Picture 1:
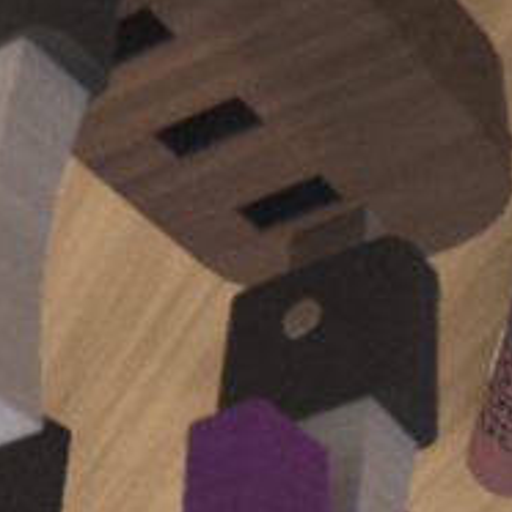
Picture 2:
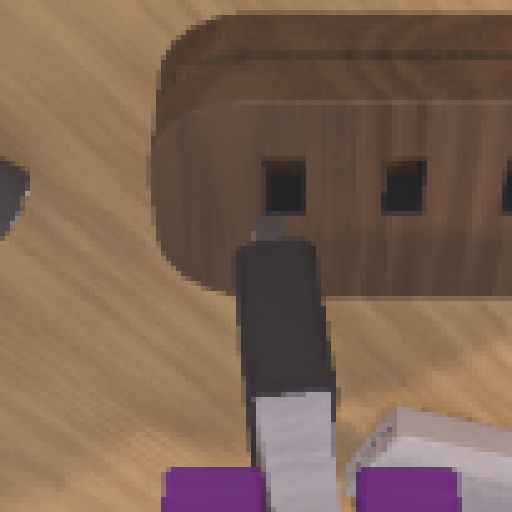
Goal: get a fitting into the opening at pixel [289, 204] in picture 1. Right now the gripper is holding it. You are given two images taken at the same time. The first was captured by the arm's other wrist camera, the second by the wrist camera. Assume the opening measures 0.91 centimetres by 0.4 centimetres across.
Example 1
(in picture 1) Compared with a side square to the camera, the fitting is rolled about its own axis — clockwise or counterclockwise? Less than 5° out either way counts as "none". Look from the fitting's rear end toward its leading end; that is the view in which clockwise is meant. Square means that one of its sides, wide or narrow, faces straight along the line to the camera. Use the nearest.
Counterclockwise
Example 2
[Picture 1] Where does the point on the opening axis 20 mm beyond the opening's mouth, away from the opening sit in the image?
[286, 386]
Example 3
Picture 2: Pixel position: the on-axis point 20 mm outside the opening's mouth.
[281, 339]
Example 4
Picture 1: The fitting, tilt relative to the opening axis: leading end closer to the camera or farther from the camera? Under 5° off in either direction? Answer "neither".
Farther
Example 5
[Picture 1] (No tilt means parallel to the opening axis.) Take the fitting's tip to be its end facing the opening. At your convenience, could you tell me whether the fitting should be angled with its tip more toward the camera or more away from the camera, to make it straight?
Toward
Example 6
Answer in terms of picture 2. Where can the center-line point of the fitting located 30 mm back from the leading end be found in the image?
[299, 484]
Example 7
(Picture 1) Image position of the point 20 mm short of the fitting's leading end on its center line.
[325, 402]
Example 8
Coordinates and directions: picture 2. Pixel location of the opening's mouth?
[284, 187]
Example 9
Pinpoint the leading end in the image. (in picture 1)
[338, 228]
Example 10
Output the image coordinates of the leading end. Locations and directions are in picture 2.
[268, 237]
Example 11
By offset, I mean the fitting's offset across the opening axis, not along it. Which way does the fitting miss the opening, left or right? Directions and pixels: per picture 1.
right
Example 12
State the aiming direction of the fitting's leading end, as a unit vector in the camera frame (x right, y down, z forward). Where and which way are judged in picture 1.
[0.06, -0.63, 0.77]
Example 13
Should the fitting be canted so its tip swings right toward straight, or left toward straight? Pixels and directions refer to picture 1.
Left
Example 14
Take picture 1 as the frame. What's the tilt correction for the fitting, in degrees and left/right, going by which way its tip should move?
4° left
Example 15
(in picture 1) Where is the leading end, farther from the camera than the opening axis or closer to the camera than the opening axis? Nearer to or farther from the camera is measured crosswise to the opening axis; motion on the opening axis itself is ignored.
Closer
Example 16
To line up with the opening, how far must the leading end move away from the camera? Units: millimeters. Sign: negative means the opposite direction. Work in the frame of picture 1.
0.9
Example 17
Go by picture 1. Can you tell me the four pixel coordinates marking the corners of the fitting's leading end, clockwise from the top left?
[294, 232], [365, 203], [383, 223], [311, 252]
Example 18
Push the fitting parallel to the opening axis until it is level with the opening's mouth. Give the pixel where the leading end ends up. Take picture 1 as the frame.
[338, 198]
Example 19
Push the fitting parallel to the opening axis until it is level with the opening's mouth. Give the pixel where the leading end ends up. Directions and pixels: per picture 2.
[269, 212]
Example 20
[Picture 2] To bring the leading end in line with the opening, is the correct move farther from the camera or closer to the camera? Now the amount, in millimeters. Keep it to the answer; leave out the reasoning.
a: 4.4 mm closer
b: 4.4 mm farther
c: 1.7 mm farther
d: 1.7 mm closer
a
